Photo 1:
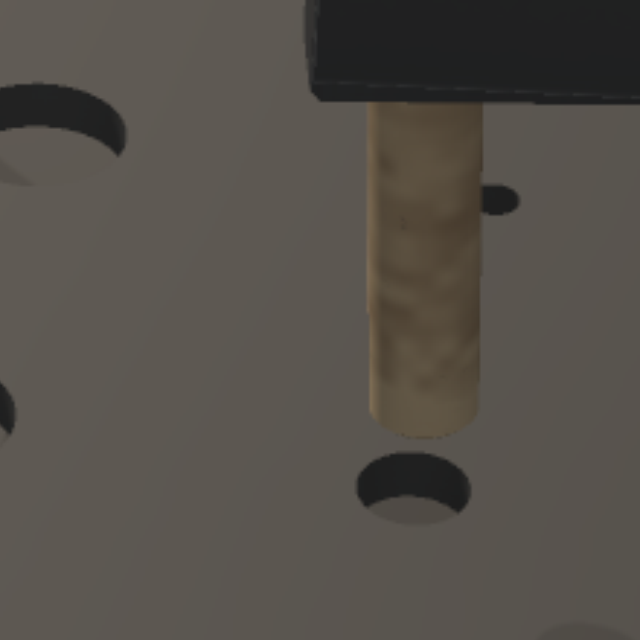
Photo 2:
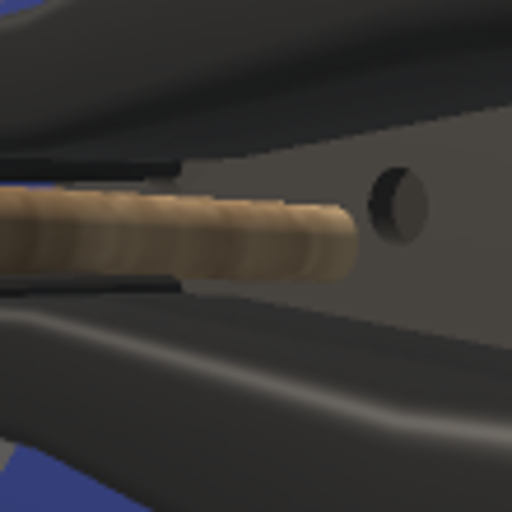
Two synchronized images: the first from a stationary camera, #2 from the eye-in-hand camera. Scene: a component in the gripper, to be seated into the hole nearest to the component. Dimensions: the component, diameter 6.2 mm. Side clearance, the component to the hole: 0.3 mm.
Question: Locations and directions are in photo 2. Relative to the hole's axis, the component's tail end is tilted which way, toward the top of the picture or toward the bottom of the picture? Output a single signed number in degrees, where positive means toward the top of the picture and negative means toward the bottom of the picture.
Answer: 2
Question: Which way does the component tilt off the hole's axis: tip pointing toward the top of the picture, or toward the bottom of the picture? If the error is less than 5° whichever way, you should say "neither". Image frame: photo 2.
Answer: neither
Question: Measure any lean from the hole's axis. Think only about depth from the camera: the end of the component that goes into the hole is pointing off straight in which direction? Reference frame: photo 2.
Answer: Toward the camera
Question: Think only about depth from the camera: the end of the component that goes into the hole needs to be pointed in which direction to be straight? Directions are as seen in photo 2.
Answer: Away from the camera
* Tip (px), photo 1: (424, 409)
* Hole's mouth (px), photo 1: (413, 488)
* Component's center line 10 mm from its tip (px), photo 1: (424, 264)
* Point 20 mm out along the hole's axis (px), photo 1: (430, 211)
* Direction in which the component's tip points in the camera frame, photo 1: [-0.02, 0.78, 0.62]
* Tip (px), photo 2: (333, 245)
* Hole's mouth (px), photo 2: (397, 206)
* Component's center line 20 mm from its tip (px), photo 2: (150, 236)
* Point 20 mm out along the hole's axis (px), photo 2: (236, 204)
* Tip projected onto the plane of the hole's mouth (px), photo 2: (397, 244)
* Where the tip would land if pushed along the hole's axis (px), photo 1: (417, 523)
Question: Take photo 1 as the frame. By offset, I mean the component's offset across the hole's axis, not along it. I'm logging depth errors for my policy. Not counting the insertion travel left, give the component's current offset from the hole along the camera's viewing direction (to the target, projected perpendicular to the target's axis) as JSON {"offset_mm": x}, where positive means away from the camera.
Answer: {"offset_mm": -3}
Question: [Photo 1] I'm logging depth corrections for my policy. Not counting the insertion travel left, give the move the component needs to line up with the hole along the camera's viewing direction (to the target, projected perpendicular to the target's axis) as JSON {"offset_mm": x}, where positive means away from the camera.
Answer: {"offset_mm": 3}
